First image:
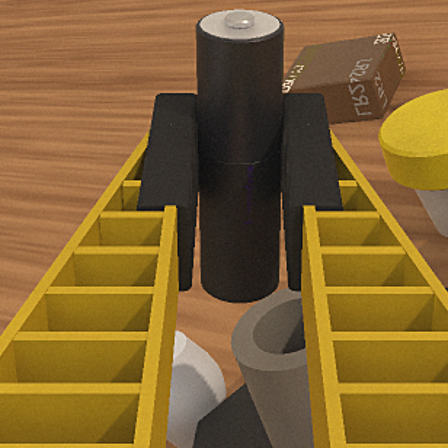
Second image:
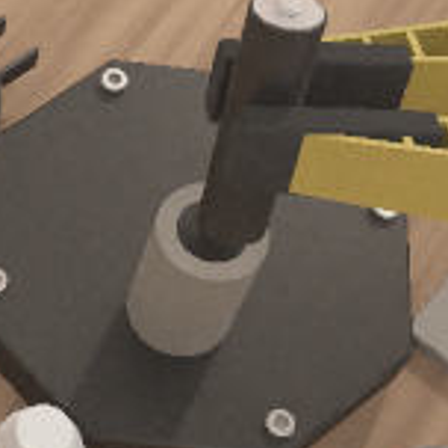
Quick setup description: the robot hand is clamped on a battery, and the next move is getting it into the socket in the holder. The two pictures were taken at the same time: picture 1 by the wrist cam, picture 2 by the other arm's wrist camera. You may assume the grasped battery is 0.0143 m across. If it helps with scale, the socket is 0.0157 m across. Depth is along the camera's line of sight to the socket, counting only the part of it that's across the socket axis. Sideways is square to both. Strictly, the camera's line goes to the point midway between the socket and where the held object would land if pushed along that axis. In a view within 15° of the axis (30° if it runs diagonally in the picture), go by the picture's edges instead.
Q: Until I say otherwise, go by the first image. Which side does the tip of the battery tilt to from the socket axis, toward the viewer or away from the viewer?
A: Away
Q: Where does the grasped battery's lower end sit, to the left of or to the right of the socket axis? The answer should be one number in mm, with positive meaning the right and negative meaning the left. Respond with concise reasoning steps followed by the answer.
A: Tip at (239,281), socket at (292,325)
Gap along the axis ≈ 12.6 mm
Pushed straight in, it lands at (261,334)
Its miss has a component of 32.8 px to the left
Scale that way ≈ 5.39 px/mm
Offset = 32.8 / 5.39 = 6.1 mm
Answer: -6.1
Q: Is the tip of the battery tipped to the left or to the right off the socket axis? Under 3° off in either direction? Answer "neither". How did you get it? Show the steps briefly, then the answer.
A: Tip at (239,281)
50 mm back along its center line: (239,23)
If it were straight, that would be at (142,37)
The difference has a component of 95.6 px to the right
At about 6.17 px/mm, that's 95.6 / 6.17 = 15.5 mm
Its top leans asin(15.5 / 50) = 18° that way, so its tip points to the left
Answer: Left
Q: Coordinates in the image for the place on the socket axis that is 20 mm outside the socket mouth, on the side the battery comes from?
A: (259,237)
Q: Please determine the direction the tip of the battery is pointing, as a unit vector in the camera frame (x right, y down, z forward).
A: [0.00, 0.91, 0.42]
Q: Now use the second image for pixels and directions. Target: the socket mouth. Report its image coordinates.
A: (212,231)
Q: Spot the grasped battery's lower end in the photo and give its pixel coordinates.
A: (231,224)
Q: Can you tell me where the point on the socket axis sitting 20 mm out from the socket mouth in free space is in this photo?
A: (235,178)
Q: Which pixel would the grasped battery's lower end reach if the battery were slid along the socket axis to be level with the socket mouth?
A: (217,256)
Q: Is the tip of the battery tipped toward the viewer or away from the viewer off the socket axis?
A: Toward
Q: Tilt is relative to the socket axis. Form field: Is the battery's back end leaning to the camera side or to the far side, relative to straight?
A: The back end leans 17° to the far side.
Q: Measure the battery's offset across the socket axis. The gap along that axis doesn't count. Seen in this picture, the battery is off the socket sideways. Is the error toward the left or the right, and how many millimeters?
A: Toward the right, 3.0 mm
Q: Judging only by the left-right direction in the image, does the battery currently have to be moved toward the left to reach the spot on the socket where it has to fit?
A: Yes
